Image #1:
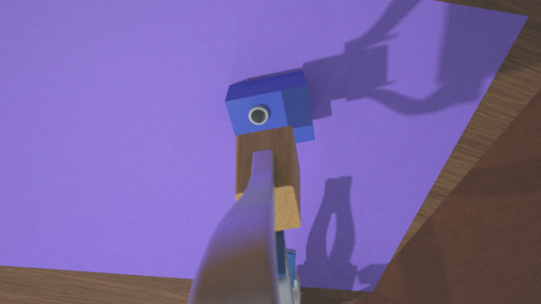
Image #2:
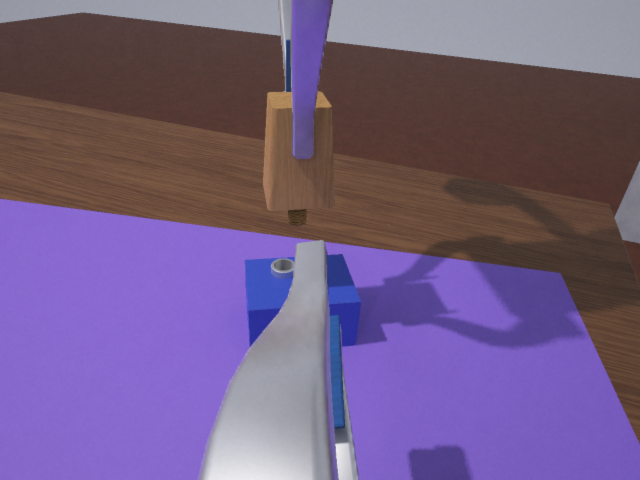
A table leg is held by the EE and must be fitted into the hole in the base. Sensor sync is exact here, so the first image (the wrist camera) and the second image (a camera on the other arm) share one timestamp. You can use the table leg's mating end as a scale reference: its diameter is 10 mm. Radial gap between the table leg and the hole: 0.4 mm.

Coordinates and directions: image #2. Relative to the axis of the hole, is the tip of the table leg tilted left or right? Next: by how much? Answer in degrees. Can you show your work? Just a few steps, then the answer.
Tip at [297, 222]
30 mm back along its center line: [297, 168]
If it were straight, that would be at [298, 169]
The difference has a component of 1.1 px left
At about 2.06 px/mm, that's 1.1 / 2.06 = 0.5 mm
Its tail end leans asin(0.5 / 30) = 1° that way, so its tip points right
=> 1° right

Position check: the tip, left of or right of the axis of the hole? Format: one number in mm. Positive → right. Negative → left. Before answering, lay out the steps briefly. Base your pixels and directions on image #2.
Tip at [297, 222], hole at [283, 265]
Gap along the axis ≈ 29.2 mm
Pushed straight in, it lands at [295, 267]
Its miss has a component of 12.5 px right
Scale that way ≈ 1.8 px/mm
Offset = 12.5 / 1.8 = 6.9 mm
=> 6.9

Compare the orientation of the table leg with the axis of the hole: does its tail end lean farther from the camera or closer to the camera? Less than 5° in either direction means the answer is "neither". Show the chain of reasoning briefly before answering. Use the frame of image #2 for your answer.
If it were straight, the table leg would be seen about 60° from end-on
It's seen about 60° from end-on
Its tail end leans 60 - 60 = 0°
=> neither

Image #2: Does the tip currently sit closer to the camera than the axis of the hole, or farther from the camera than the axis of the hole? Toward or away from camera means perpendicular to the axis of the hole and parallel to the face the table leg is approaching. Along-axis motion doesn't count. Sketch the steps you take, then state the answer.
Image #2: tip at [297, 222], hole at [283, 265]
Image #1: tip at [269, 140], hole at [258, 116]
Let g be the gap along the axis, d the offset away from image #2's camera, and s the offset to the right in image #2
s ≈ 6.9 mm
In image #2 it looks 22.2 mm out along the axis: 0.81 g + 0.58 d - 0.01 s = 22.2
In image #1 it looks 14.4 mm out along the axis: 0.44 g - 0.89 d - 0.1 s = 14.4
Solving: g = 29.3 mm, d = -2.5 mm
=> Closer
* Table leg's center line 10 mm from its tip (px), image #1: [269, 148]
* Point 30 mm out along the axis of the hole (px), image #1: [257, 137]
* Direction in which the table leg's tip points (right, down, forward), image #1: [0.00, -0.54, 0.84]
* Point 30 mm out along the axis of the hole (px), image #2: [284, 218]
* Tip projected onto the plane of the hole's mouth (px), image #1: [268, 119]

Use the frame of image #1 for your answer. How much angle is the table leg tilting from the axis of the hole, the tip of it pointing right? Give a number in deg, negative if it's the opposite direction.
1

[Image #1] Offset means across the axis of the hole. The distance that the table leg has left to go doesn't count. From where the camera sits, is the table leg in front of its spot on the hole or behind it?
behind

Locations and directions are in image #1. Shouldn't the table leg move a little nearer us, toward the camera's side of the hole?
Yes
